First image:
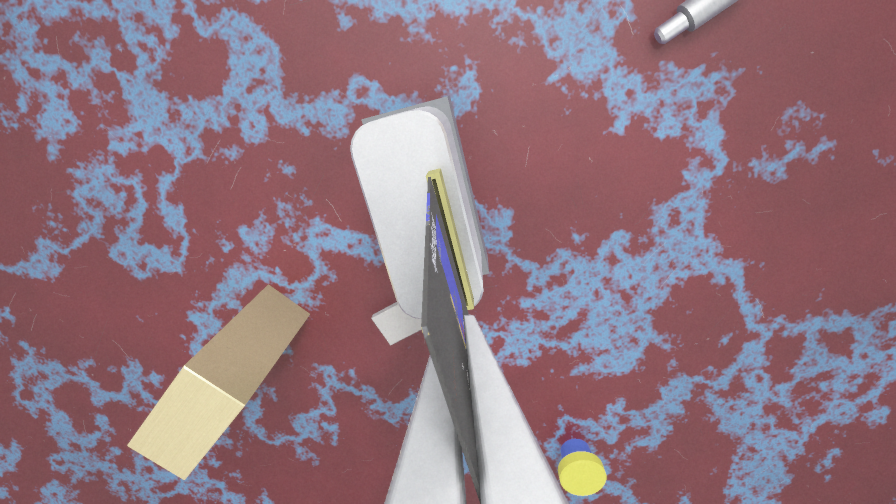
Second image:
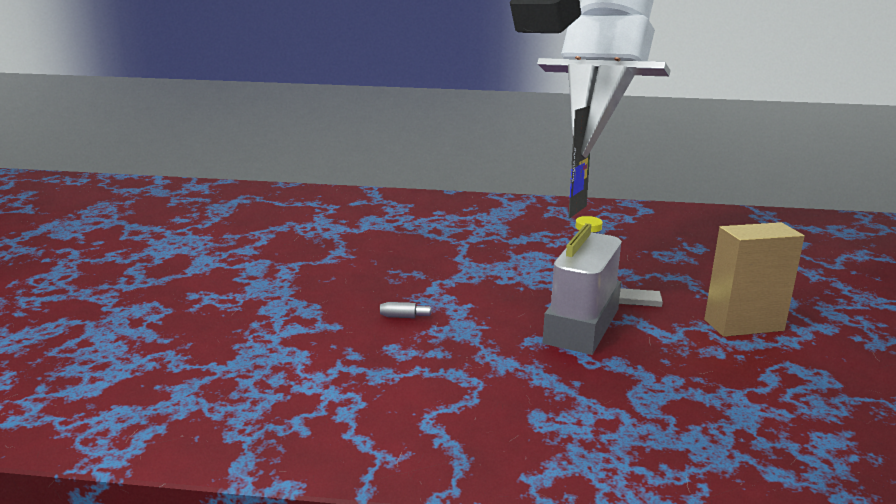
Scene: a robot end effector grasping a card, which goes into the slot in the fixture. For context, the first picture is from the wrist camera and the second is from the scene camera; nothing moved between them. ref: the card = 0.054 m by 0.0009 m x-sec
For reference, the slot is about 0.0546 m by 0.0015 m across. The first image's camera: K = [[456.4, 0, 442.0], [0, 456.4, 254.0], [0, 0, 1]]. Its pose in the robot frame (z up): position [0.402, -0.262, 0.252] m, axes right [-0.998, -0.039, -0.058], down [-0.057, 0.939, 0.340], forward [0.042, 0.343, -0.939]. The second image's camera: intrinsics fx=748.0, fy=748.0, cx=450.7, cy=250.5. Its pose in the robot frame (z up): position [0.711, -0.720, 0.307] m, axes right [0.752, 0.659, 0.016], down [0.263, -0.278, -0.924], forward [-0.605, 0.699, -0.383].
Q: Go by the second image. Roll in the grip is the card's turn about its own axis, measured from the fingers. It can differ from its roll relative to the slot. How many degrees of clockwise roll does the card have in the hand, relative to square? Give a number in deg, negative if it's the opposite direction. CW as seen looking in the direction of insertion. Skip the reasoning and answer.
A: -10

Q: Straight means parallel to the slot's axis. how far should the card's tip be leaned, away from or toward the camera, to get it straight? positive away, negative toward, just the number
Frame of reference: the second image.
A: +7°

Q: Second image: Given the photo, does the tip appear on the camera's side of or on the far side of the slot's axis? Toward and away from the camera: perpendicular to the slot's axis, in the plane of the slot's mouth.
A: Camera's side

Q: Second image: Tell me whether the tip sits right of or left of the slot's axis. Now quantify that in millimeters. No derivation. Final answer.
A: Left, 3.0 mm

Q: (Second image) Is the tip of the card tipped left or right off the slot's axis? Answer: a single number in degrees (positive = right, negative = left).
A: 1
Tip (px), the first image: (449, 249)
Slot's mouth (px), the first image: (450, 245)
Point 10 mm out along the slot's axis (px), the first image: (449, 254)
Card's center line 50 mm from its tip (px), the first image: (455, 332)
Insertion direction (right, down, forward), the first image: [0.06, -0.34, 0.94]
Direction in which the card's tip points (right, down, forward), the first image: [-0.02, -0.42, 0.91]
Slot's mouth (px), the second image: (579, 234)
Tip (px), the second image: (577, 212)
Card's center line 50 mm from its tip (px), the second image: (581, 152)
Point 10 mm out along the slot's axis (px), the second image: (580, 223)
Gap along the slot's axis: 21.1 mm
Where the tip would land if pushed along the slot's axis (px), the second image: (575, 236)
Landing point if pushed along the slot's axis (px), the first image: (451, 232)

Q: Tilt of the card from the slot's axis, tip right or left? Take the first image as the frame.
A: Left
